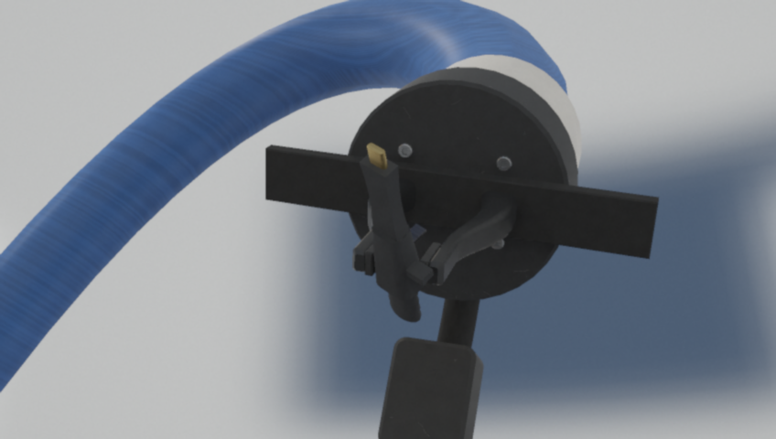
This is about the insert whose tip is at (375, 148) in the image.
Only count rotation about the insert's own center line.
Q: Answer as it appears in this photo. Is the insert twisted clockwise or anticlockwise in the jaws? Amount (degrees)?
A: 25° clockwise

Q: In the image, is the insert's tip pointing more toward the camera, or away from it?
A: toward
